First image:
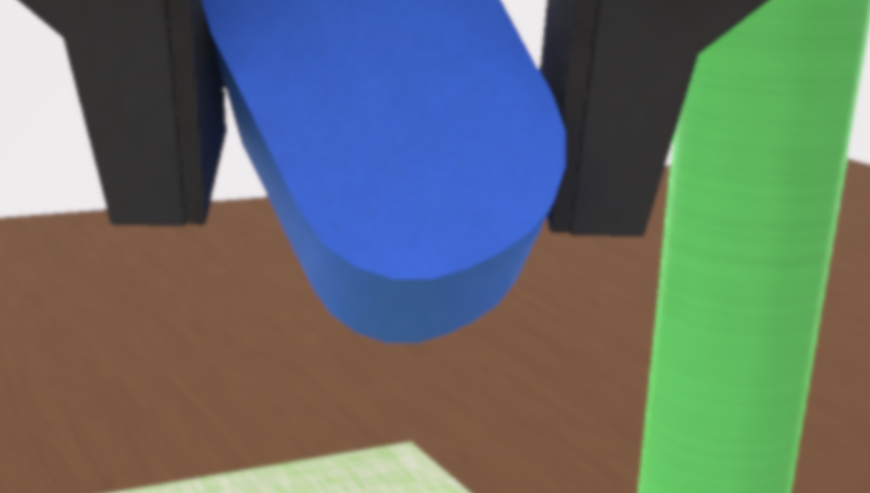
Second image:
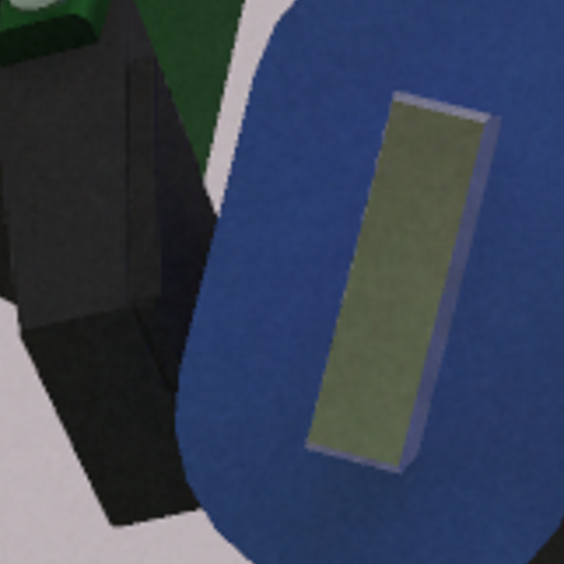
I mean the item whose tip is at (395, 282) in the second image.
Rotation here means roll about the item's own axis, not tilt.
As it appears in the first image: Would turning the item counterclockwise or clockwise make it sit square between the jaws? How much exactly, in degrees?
Clockwise, 27.3°

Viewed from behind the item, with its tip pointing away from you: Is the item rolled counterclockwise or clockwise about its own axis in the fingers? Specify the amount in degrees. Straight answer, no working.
Counterclockwise, 27.3°

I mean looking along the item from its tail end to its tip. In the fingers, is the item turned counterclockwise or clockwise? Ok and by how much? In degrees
Counterclockwise, 27.3°

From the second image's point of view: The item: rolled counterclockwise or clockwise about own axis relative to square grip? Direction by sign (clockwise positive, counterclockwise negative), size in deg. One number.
27.3
